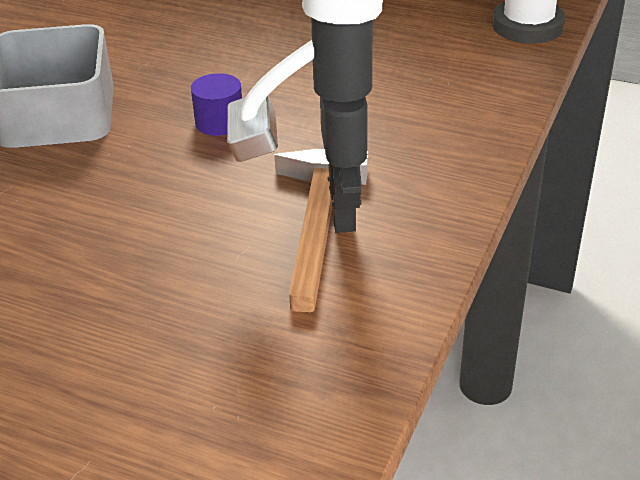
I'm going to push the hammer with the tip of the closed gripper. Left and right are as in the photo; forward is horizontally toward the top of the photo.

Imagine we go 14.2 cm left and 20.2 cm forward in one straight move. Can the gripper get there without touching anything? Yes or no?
No
